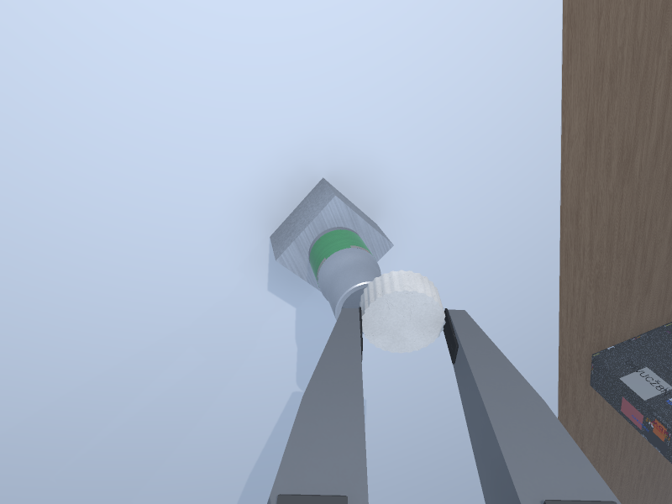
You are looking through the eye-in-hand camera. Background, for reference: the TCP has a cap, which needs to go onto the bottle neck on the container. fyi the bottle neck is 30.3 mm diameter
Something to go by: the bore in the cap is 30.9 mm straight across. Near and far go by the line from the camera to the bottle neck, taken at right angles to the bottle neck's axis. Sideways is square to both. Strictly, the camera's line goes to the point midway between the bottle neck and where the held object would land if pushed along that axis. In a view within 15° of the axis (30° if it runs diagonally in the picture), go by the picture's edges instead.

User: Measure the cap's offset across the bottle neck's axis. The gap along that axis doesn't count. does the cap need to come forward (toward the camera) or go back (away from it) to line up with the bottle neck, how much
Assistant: back, 4 mm
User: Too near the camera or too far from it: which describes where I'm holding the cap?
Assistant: Too near the camera.
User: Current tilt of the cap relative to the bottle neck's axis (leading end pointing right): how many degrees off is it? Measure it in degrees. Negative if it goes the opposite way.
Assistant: 16
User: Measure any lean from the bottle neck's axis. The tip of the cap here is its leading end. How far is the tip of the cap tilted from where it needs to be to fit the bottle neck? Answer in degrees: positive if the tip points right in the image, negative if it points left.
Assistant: +16°
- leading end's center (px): (399,302)
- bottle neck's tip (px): (366,309)
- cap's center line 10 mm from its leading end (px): (402,317)
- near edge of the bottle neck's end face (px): (353,288)
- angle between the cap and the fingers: 0°
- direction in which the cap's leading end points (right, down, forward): [0.02, -0.54, 0.84]
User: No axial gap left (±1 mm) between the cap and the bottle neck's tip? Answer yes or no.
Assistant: no
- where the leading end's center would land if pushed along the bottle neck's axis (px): (390,288)
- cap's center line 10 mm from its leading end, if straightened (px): (408,315)
